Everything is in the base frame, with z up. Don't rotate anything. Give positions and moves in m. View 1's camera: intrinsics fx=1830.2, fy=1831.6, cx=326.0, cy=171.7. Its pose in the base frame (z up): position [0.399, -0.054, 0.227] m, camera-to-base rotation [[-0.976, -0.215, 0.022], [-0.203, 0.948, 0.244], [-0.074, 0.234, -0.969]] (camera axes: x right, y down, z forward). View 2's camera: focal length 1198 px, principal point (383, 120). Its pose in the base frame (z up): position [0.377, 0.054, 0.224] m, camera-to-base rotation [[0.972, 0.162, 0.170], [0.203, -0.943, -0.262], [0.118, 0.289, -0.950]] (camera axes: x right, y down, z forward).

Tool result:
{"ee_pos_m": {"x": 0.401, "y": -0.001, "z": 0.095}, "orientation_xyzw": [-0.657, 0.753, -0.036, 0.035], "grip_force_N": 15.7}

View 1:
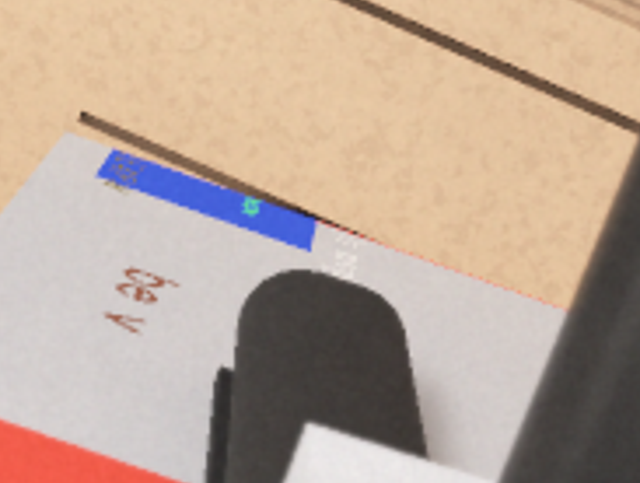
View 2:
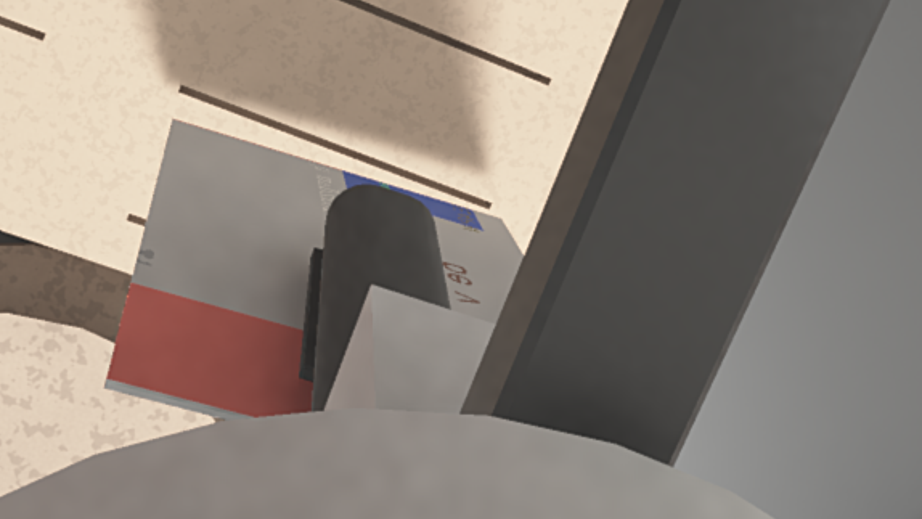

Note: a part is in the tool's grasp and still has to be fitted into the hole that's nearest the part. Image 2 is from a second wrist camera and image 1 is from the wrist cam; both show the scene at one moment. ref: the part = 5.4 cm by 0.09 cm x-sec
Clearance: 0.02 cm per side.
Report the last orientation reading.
[-0.657, 0.753, -0.036, 0.035]
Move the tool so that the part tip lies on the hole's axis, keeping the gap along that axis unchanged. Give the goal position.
{"x": 0.401, "y": 0.001, "z": 0.095}
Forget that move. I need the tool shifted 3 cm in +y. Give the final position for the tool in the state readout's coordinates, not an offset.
{"x": 0.401, "y": 0.029, "z": 0.095}
